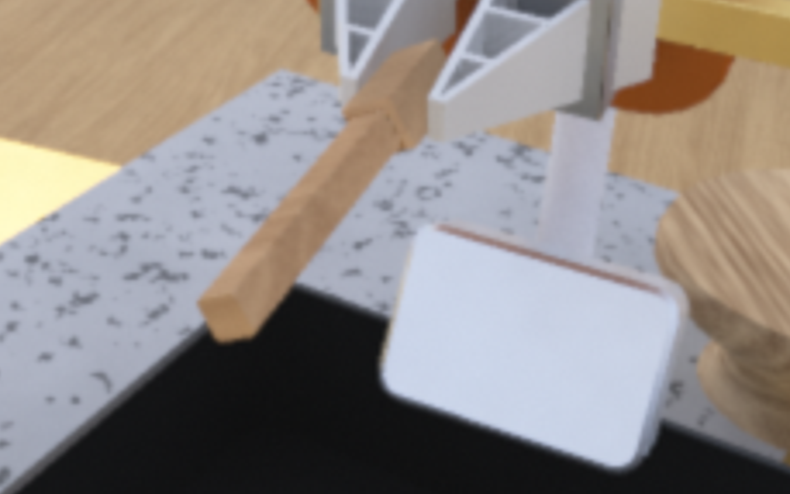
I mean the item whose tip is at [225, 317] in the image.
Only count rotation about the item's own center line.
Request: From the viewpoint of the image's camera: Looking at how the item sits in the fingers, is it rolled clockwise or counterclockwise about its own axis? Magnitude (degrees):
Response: counterclockwise, 31 degrees
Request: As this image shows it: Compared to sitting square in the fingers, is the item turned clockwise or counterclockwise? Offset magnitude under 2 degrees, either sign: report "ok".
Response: counterclockwise
